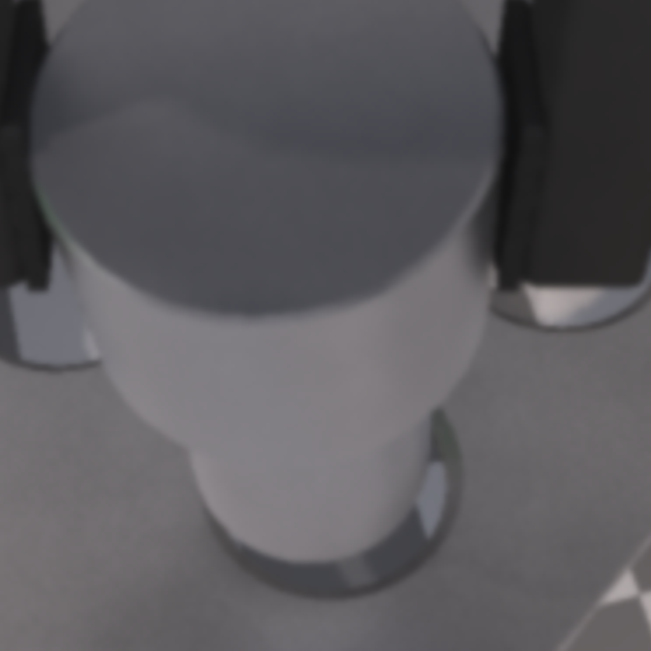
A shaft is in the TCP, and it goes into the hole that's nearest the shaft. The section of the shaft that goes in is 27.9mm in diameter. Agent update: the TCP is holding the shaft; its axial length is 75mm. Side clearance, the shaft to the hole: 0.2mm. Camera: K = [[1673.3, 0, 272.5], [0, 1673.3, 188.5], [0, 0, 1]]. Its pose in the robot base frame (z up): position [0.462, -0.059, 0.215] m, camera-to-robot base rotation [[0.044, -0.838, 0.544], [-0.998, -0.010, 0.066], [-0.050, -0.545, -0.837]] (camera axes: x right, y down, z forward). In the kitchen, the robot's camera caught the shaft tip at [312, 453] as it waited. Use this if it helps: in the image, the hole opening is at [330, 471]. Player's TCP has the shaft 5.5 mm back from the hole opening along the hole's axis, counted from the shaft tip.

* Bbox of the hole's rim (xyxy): [215, 368, 446, 583]
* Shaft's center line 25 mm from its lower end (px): [299, 365]
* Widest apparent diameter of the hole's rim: 231 px
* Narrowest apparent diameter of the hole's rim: 214 px
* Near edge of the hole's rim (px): [337, 583]
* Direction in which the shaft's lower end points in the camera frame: [0.07, 0.51, 0.86]
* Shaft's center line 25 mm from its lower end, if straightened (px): [305, 356]
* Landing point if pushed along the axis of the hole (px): [313, 472]
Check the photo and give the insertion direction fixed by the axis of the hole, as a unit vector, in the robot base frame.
[0.00, 0.00, -1.00]
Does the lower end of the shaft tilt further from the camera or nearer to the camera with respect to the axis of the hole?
Further
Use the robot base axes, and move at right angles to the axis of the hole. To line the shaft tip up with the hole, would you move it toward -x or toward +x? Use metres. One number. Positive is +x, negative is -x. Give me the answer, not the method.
0.000
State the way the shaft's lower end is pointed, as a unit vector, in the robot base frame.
[0.04, -0.02, -1.00]
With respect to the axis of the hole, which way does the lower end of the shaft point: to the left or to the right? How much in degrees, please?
1° right
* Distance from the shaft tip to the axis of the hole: 0.002 m
